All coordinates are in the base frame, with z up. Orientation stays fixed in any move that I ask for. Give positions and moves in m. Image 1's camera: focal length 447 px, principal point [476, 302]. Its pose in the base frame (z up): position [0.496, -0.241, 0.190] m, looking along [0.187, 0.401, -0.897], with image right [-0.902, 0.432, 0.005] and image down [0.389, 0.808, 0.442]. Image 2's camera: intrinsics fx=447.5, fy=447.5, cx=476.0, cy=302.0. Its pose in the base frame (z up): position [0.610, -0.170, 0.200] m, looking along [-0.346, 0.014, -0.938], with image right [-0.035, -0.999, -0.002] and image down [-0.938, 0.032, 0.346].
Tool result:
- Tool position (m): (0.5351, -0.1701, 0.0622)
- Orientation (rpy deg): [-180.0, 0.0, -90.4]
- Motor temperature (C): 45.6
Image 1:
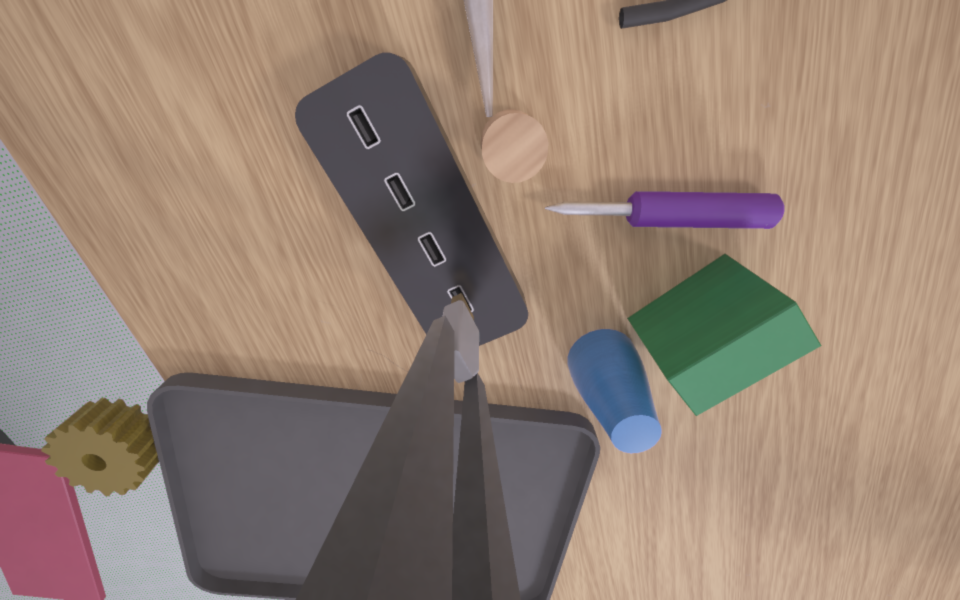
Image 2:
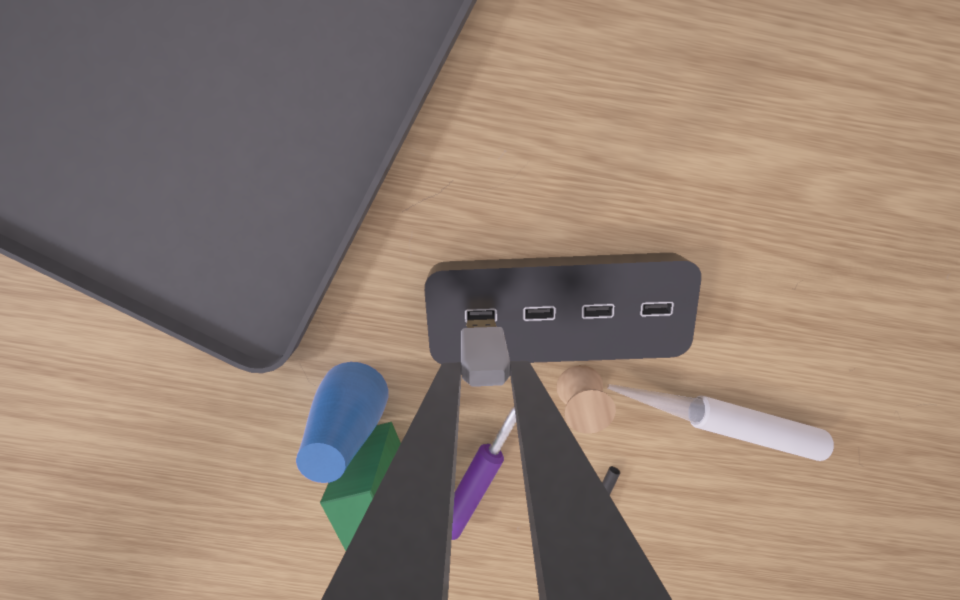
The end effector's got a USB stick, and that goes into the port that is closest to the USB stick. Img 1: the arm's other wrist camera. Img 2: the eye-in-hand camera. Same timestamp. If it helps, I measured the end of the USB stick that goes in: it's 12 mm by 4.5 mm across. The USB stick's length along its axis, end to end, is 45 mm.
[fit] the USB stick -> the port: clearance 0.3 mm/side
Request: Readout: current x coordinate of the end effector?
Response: 0.5351
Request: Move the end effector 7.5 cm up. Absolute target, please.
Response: (0.5351, -0.1701, 0.1372)
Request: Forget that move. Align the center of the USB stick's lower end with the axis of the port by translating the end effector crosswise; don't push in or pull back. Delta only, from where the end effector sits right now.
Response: (0.0012, -0.0001, 0.0000)
